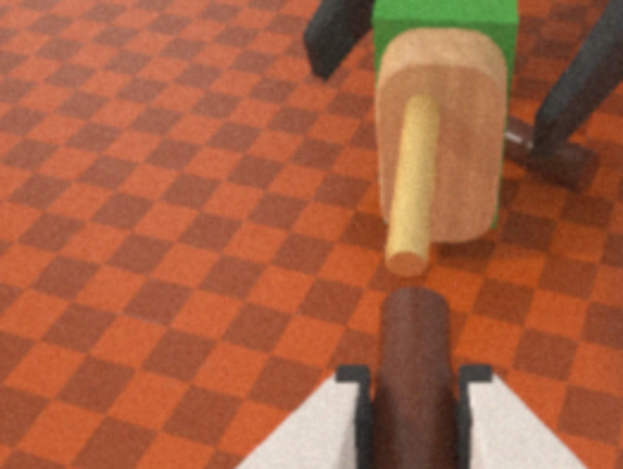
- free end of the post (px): (406, 263)
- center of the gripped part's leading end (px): (415, 310)
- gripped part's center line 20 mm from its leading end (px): (414, 393)
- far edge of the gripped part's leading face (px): (412, 334)
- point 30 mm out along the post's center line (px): (393, 375)
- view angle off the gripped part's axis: 47°
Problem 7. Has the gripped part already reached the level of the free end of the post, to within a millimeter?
no
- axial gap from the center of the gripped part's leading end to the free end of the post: 17 mm
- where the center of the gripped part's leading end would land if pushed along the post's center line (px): (420, 251)
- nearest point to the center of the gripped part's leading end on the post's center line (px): (399, 322)
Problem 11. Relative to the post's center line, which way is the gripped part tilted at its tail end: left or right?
right
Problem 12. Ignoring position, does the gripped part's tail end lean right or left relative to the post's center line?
right
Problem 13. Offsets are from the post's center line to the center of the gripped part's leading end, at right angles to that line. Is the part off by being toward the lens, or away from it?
Toward the lens, 4 mm.
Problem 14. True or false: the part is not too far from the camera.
True
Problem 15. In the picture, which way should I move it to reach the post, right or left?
left
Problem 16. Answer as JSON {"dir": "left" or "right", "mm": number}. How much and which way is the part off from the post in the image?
{"dir": "right", "mm": 3}
